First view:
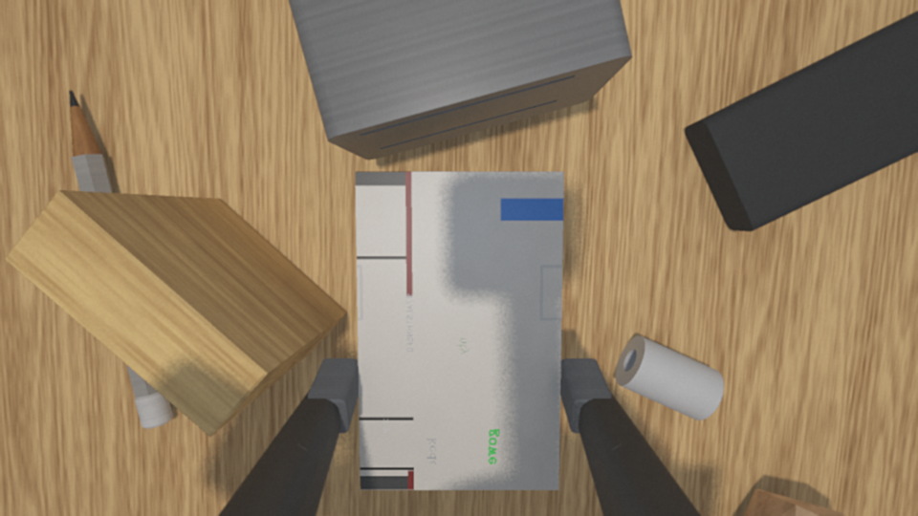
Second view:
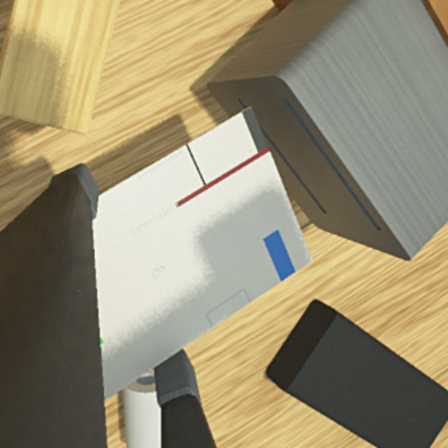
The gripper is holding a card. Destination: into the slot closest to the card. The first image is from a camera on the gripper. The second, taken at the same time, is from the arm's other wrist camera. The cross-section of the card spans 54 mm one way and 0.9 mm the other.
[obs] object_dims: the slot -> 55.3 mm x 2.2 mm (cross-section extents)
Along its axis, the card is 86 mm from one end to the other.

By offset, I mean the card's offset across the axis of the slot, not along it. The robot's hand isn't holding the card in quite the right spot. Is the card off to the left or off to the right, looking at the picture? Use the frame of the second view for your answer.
It's off to the left.

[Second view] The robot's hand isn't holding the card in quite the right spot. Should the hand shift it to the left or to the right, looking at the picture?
It should shift it to the right.

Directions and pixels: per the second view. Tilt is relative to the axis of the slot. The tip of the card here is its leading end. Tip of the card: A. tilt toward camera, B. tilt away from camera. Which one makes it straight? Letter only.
A

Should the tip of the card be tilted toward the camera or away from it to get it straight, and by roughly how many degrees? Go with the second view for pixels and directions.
Toward the camera, 9°

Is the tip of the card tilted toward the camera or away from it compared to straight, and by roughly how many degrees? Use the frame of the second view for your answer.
Away from the camera, 9°

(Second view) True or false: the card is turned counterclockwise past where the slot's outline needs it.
False

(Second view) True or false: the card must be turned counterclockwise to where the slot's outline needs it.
True

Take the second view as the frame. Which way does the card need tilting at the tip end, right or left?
Left

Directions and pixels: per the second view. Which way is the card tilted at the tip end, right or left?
Right
